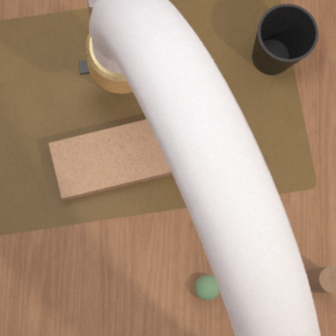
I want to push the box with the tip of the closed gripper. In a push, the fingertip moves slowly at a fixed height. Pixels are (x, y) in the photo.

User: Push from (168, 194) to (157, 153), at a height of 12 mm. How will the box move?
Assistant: It slides, and turns counterclockwise by about 20° (seen from above).
